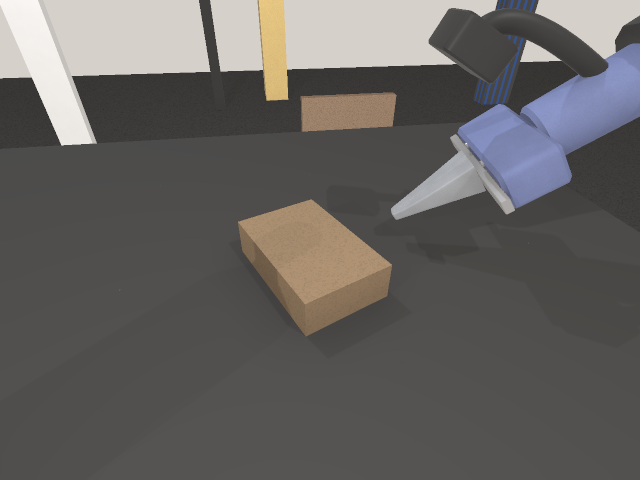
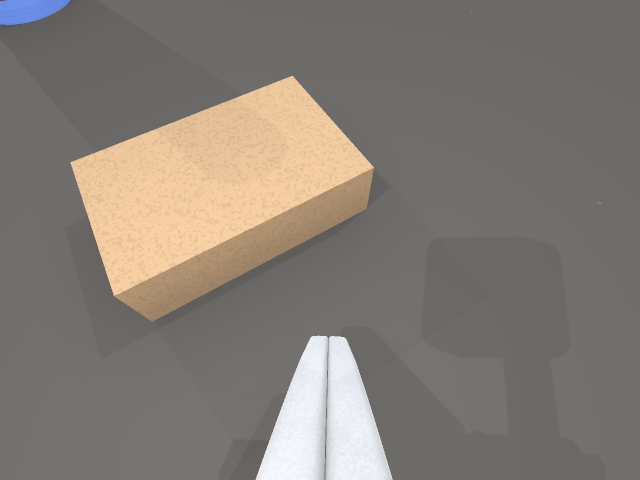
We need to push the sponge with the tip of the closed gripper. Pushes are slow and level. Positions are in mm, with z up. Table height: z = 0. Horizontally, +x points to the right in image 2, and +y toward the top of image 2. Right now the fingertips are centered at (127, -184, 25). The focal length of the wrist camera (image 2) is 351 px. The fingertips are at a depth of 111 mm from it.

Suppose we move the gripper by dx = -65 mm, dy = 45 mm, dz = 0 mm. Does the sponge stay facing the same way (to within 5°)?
No
